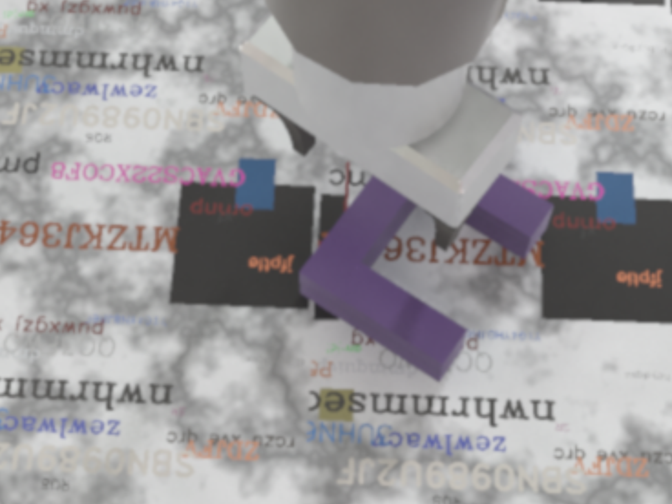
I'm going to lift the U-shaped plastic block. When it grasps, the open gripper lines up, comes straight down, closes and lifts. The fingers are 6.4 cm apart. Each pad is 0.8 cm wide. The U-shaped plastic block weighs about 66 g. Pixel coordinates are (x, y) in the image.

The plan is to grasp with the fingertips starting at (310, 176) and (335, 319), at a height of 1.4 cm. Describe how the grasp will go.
It slips out as the fingers close.
